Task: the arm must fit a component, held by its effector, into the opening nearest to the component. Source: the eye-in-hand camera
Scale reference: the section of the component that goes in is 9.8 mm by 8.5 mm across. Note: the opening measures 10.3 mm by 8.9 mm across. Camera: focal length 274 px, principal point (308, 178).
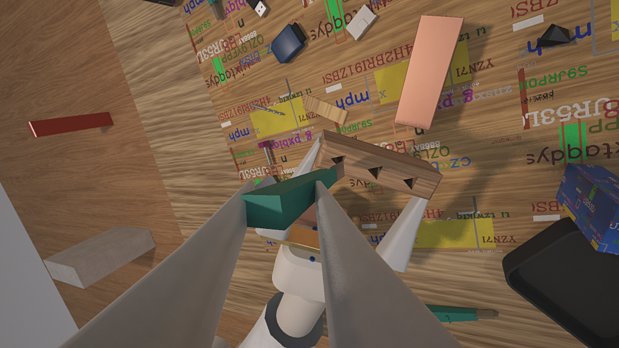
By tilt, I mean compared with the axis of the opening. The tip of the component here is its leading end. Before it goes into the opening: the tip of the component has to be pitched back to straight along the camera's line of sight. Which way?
Toward the lens

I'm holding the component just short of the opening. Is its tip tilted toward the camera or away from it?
Away from the camera.

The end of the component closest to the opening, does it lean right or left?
It leans right.

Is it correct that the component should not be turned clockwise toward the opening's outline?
No

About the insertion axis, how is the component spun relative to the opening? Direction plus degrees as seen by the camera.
CCW 27°
